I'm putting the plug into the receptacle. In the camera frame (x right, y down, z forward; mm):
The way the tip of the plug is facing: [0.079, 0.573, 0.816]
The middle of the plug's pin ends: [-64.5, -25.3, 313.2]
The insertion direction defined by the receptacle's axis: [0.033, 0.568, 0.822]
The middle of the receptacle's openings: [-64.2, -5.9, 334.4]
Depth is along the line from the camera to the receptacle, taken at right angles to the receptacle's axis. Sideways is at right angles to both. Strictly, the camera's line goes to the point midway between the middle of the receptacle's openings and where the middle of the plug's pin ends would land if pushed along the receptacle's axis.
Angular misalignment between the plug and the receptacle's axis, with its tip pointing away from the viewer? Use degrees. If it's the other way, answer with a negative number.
-1.3

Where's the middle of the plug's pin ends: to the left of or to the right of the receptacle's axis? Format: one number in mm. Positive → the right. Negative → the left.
2.0

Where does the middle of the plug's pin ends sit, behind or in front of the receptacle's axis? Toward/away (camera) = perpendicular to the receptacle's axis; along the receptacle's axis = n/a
behind

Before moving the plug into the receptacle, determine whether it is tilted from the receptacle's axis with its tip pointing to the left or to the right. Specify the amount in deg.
2.3° right
